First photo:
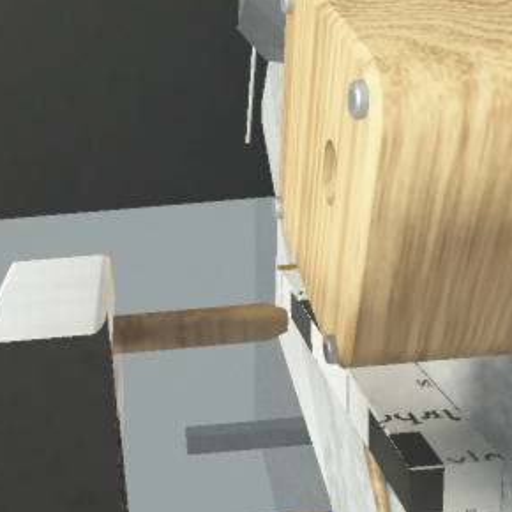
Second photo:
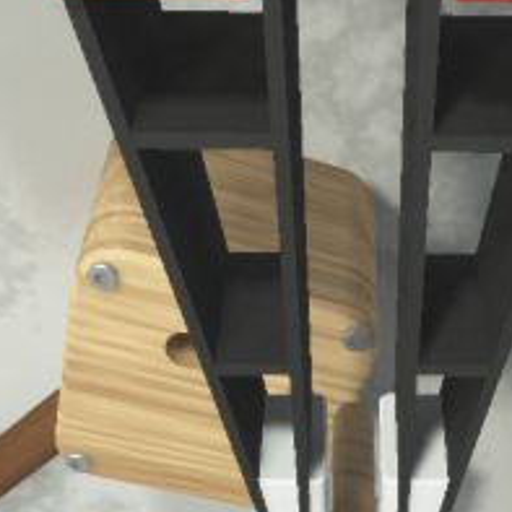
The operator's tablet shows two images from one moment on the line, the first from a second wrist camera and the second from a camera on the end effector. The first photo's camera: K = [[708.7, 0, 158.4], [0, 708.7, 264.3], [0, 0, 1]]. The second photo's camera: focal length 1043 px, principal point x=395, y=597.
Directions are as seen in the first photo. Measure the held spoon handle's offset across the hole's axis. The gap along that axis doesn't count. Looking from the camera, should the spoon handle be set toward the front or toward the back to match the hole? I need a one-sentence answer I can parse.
It should be set toward the front.

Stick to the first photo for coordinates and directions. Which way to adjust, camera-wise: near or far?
Near.

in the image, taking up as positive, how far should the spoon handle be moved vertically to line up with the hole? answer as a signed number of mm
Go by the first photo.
+26.1 mm

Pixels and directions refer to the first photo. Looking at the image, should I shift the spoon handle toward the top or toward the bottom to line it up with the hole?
Shift it toward the top of the image.
